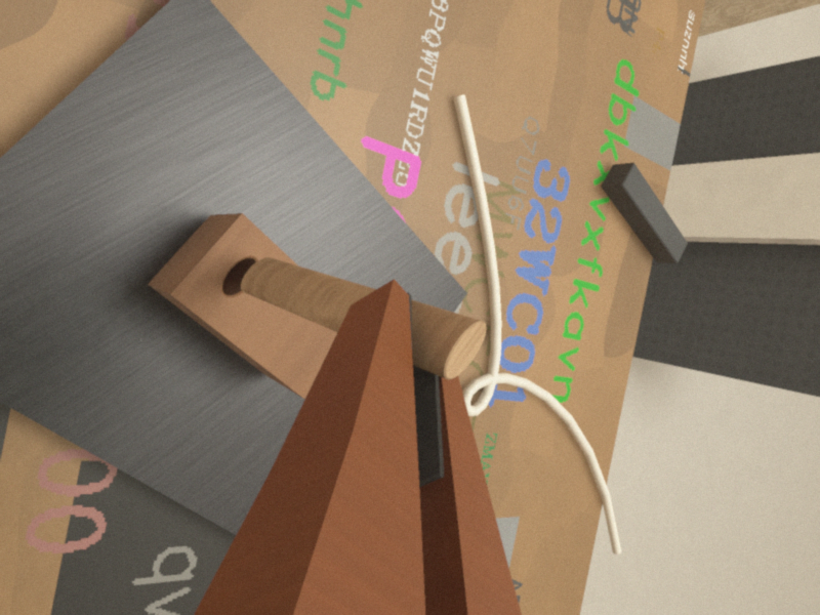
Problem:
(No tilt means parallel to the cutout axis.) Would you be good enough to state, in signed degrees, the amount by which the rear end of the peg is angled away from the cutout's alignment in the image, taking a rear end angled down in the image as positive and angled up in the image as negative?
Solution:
+3.6°
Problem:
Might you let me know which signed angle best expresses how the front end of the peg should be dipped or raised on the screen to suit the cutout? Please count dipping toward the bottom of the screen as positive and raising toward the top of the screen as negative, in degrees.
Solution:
+3.6°
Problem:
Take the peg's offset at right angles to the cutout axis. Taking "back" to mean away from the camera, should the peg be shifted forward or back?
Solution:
forward
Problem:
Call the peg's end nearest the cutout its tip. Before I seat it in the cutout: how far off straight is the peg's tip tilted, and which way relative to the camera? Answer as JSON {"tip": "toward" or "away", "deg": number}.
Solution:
{"tip": "toward", "deg": 7.1}
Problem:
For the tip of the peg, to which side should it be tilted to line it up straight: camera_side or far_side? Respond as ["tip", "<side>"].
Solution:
["tip", "far_side"]
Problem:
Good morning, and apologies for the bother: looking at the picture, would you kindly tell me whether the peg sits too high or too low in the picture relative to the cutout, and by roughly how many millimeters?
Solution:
Too high, by 1.5 mm
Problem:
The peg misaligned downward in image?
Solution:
No
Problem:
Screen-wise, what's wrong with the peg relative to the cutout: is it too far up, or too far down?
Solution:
It's too far up on the screen.
